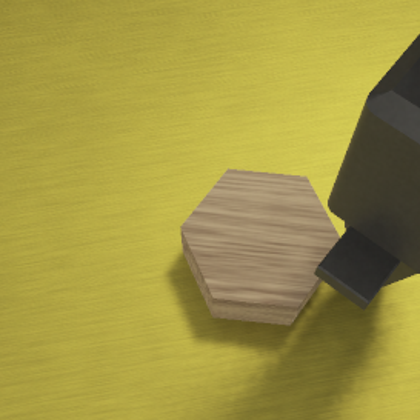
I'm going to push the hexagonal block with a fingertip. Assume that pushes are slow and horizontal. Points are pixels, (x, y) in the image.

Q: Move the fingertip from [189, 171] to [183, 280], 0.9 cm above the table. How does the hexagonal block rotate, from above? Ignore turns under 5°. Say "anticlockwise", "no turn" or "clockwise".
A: anticlockwise
